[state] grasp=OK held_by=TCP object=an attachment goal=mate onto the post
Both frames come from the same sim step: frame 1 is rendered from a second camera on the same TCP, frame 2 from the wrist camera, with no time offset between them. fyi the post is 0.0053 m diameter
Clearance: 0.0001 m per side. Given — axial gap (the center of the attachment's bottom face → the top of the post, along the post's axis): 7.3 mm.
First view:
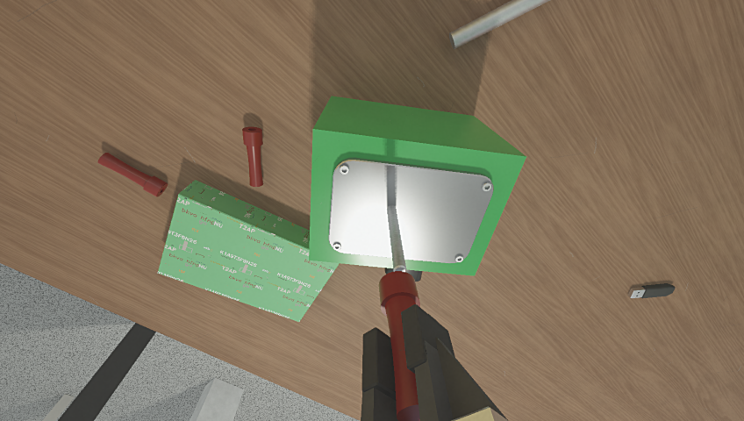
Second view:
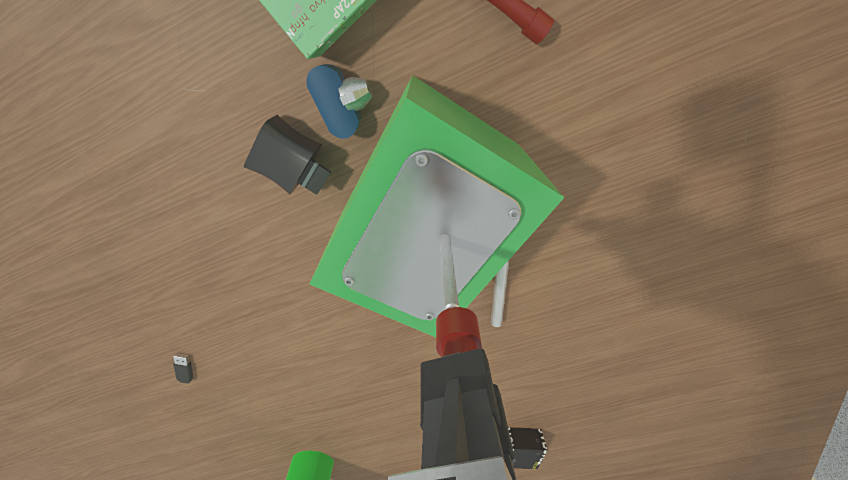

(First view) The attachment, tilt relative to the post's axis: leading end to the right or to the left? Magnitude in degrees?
2 deg left
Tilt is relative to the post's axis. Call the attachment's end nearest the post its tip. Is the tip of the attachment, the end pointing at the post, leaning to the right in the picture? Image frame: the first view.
No
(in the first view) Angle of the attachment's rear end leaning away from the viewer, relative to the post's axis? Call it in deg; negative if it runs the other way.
1
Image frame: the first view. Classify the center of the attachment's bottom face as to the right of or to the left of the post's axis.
left
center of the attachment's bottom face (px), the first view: (396, 284)
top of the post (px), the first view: (400, 271)
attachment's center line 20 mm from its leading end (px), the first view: (404, 328)
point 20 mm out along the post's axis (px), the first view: (405, 310)
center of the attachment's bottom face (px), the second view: (456, 321)
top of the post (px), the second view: (452, 310)
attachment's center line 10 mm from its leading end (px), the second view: (458, 345)
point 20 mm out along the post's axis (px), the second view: (456, 355)
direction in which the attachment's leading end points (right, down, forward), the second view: [0.02, -0.56, 0.83]
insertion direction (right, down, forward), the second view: [0.01, -0.54, 0.84]
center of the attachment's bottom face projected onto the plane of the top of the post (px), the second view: (454, 306)
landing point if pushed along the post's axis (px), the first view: (395, 270)
